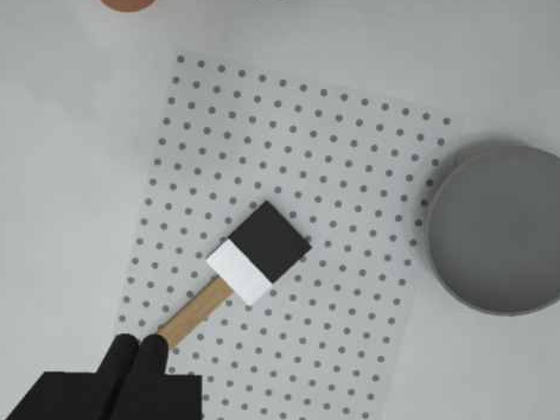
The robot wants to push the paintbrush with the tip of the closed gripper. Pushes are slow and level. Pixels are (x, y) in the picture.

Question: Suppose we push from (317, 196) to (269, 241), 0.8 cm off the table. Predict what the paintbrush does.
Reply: It slides along with almost no turn.
